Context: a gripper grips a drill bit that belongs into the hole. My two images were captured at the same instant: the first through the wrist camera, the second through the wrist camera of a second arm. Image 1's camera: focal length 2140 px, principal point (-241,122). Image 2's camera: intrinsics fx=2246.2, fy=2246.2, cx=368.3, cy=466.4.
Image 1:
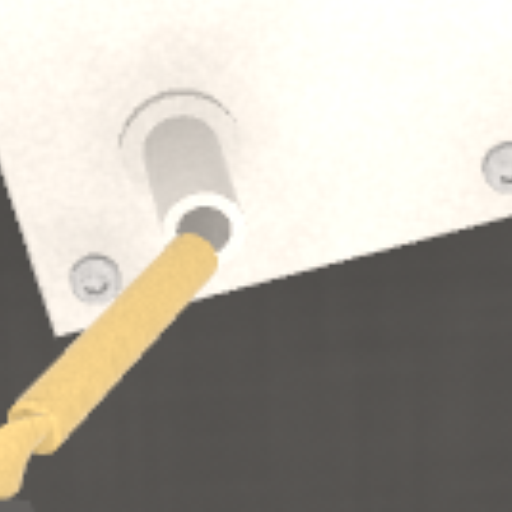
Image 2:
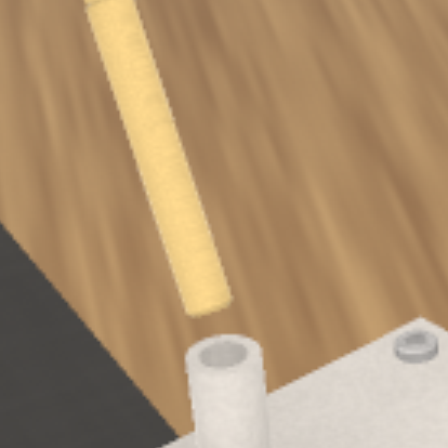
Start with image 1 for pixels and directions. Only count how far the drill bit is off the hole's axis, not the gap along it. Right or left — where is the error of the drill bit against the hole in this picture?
Left

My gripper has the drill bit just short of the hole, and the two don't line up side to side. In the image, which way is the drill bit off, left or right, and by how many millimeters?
Left, 1 mm

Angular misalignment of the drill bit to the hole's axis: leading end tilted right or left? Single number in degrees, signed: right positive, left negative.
+29.3

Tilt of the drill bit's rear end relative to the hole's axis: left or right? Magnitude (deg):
left, 29.3 degrees

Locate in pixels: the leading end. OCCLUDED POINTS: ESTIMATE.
(194,255)

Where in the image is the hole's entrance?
(203,231)

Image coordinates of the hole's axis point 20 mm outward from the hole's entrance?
(234,339)

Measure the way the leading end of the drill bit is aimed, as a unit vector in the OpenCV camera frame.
[0.55, -0.38, 0.74]

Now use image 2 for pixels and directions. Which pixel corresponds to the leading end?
(211,311)

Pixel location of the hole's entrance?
(223,354)

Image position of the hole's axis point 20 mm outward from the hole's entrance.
(199,166)

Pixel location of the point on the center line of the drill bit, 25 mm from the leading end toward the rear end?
(126,54)

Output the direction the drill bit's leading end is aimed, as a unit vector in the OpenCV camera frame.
[0.31, 0.94, 0.13]

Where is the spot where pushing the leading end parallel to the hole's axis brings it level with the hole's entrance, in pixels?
(216,349)

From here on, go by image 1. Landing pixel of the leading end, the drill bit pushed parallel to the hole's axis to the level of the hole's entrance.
(189,234)

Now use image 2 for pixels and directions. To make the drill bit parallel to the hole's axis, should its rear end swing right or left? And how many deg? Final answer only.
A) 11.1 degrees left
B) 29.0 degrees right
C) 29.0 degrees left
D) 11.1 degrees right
D

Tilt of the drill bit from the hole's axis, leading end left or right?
right
